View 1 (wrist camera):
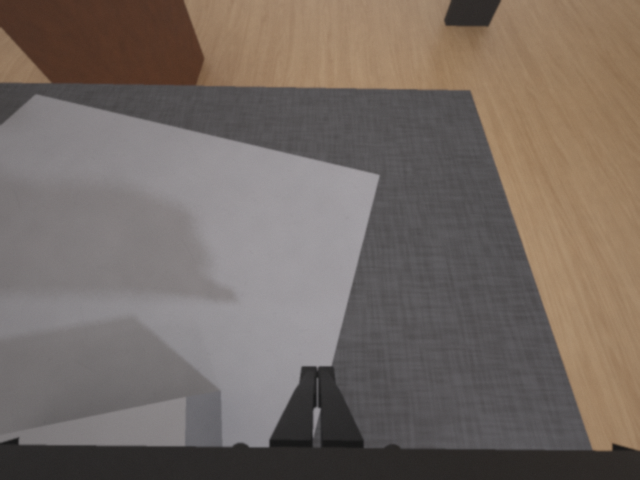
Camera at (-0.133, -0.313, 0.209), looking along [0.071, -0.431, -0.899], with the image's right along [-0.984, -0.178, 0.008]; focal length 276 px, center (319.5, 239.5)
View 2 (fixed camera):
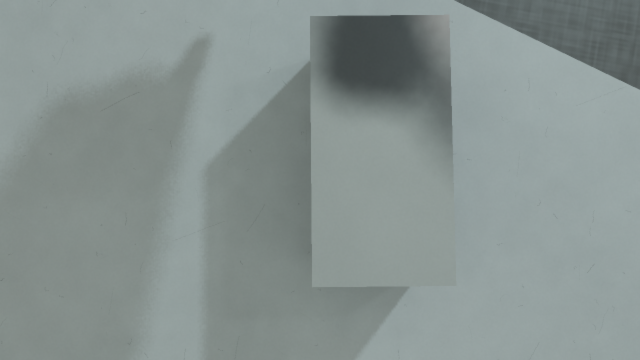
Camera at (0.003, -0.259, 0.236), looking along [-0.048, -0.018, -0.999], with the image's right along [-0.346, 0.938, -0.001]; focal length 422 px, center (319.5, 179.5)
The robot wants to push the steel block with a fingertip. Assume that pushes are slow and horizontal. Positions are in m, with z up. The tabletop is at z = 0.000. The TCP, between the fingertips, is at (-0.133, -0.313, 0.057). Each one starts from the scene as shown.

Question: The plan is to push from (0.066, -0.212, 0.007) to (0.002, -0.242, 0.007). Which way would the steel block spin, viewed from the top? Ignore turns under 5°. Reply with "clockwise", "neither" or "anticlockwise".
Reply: clockwise

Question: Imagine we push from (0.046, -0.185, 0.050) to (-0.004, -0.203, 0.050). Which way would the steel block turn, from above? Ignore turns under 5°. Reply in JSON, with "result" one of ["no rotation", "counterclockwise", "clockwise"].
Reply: {"result": "counterclockwise"}

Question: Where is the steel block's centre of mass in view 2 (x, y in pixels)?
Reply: (373, 155)

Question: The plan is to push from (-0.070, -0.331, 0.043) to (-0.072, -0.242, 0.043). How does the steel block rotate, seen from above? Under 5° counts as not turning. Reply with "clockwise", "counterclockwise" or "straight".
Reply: clockwise

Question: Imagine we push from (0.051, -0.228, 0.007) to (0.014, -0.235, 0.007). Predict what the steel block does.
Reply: It slides along with almost no turn.

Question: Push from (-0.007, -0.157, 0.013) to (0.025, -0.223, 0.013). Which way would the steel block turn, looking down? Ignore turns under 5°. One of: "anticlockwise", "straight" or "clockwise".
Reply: clockwise

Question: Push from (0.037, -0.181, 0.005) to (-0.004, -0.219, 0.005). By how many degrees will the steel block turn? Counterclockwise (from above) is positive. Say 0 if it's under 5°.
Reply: 0
